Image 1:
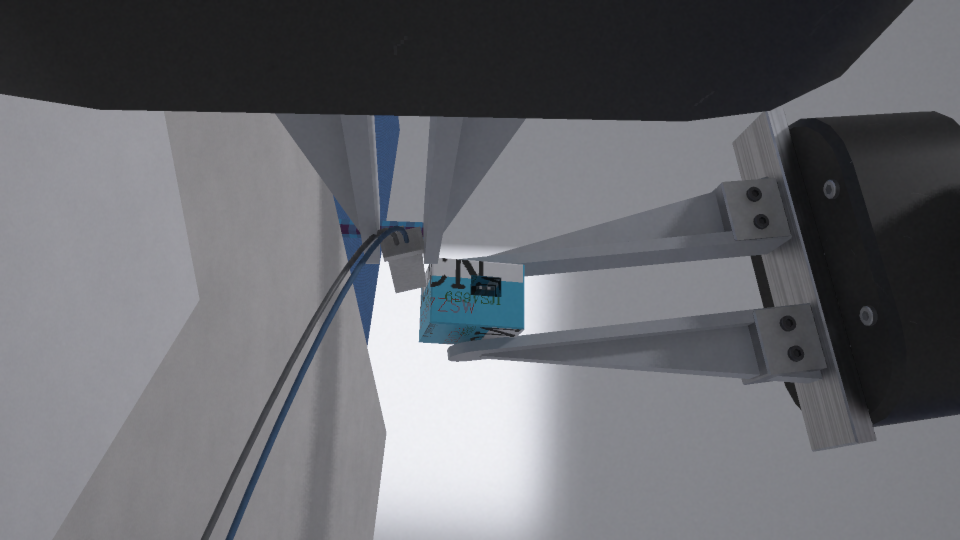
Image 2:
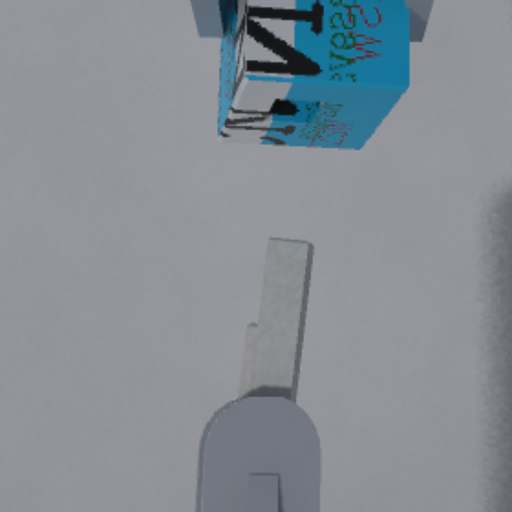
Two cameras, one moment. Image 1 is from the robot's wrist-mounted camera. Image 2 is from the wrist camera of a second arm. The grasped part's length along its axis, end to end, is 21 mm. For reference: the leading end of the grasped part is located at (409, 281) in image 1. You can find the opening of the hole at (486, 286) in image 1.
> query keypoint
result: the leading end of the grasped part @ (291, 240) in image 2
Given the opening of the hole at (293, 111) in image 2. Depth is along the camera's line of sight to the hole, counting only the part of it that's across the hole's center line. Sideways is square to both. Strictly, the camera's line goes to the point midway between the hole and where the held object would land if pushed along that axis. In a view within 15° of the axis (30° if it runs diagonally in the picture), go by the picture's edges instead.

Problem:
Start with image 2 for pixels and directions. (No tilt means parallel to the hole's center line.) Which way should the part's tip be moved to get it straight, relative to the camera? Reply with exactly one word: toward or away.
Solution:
away
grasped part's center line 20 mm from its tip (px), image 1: (402, 244)
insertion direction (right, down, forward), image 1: [-0.20, 0.30, 0.93]
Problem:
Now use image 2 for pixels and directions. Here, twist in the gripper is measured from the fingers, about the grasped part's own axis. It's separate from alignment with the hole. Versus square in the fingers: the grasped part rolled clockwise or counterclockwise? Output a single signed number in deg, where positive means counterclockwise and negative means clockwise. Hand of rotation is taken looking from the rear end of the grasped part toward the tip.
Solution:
12
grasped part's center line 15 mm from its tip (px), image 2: (275, 376)
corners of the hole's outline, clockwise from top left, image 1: (470, 274), (501, 277), (501, 297), (470, 294)
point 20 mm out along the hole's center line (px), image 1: (505, 259)
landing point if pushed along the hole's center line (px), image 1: (404, 292)
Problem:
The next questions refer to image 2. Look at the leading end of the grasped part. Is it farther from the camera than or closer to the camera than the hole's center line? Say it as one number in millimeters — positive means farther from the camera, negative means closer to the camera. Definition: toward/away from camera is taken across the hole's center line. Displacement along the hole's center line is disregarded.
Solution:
19.5
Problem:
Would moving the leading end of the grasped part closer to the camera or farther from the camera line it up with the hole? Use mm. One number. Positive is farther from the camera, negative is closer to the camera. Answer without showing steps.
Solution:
-19.5
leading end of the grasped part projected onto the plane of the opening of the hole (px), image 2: (293, 162)
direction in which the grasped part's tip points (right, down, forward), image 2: [0.10, -0.98, 0.19]
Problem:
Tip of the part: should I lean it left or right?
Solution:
Left.
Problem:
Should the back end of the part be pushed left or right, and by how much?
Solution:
Right, 6°
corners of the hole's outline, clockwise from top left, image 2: (275, 98), (324, 102), (311, 123), (264, 120)
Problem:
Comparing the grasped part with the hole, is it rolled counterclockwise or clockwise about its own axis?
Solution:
counterclockwise
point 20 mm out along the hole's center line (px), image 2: (289, 307)
